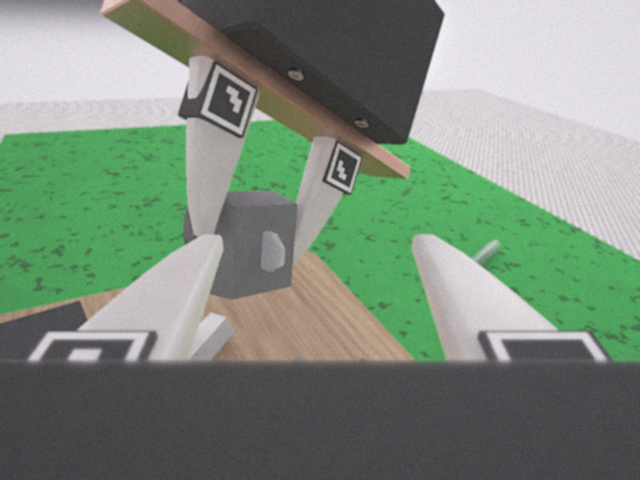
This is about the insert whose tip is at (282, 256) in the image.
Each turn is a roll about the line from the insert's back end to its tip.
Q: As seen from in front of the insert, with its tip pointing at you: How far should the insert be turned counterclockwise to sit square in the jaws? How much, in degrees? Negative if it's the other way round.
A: -20
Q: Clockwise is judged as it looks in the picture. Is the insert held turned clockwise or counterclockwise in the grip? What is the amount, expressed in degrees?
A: 20 degrees counterclockwise
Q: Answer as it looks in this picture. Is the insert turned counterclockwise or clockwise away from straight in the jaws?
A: Counterclockwise
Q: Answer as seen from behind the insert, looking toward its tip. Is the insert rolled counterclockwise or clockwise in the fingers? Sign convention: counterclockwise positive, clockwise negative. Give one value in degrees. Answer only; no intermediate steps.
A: -20
